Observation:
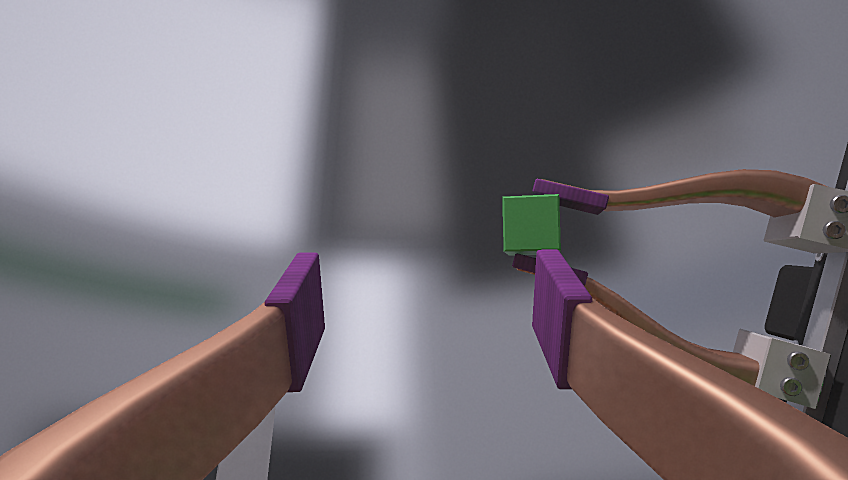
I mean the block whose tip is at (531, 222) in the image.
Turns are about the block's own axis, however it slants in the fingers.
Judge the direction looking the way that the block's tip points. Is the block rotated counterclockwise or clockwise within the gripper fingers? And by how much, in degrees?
Clockwise, 16°
